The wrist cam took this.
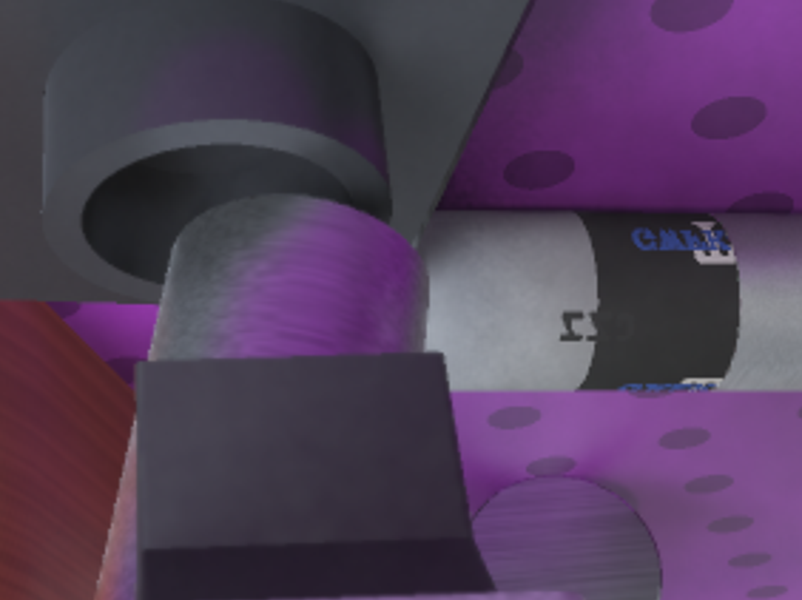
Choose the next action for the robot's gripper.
Tilt the held part's tail end 11° right and 6° farther from the camera, pivoting on its leading end. Shift the held part 6.7 mm left and 4.3 mm closer to the camera. Then slide it straight in.
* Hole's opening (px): (217, 221)
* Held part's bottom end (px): (301, 266)
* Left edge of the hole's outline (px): (82, 230)
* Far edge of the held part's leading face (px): (301, 331)
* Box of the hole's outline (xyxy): [81, 144, 353, 289]
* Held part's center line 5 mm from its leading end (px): (293, 315)
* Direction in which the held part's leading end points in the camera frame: [0.15, -0.78, 0.60]
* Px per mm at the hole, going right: 12.2
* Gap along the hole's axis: 2.3 mm
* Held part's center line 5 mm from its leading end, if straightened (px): (305, 319)
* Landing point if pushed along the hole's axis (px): (299, 243)
